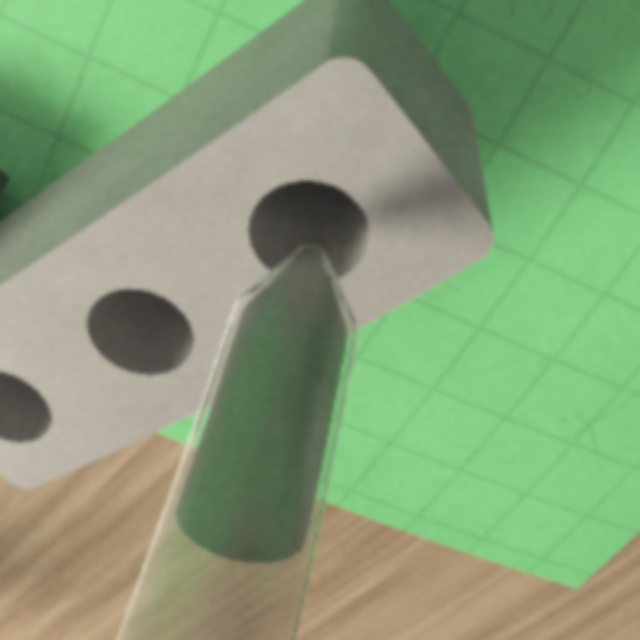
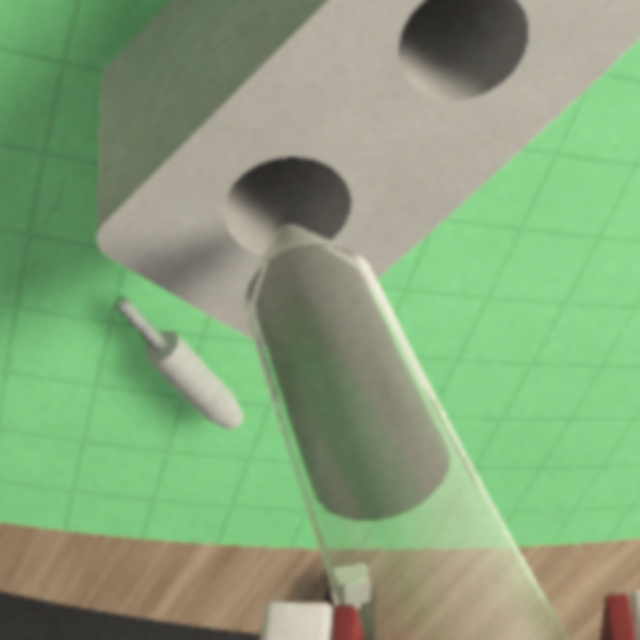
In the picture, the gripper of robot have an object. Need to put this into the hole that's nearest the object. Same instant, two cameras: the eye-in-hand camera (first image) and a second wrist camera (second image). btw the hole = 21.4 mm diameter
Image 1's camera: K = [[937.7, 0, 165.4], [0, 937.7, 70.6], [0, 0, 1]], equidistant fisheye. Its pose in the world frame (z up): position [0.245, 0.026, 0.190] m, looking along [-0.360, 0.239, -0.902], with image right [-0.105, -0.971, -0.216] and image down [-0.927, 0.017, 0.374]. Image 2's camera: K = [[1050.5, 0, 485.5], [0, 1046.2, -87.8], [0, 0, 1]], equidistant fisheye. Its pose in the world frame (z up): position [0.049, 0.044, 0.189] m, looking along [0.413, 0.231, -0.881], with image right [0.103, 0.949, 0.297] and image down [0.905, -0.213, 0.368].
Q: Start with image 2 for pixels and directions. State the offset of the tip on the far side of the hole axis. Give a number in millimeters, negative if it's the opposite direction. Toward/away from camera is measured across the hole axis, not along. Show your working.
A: Image 2: tip at (287, 237), hole at (287, 208)
Image 1: tip at (311, 255), hole at (308, 233)
Let g be the gap along the axis, d the offset away from image 2's camera, and s the offset to the right in image 2
s ≈ -1.1 mm
In image 2 it looks 4.5 mm out along the axis: 0.62 g + 0.78 d = 4.5
In image 1 it looks 3.4 mm out along the axis: 0.53 g - 0.84 d + 0.11 s = 3.4
Solving: g = 7.0 mm, d = 0.2 mm
Final answer: +0.2

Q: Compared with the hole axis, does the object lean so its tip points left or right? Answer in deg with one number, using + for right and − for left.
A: -4

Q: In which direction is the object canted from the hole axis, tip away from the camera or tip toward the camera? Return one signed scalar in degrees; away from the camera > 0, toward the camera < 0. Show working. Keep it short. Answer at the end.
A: Tip at (287, 237)
50 mm back along its center line: (370, 445)
If it were straight, that would be at (350, 481)
The difference has a component of 27.2 px toward the camera
At about 4.77 px/mm, that's 27.2 / 4.77 = 5.7 mm
Its rear end leans asin(5.7 / 50) = 7° that way, so its tip points away from the camera
Final answer: +7
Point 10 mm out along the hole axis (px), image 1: (303, 265)
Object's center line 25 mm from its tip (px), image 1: (285, 361)
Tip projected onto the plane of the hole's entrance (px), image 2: (281, 211)
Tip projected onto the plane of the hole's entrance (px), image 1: (315, 233)
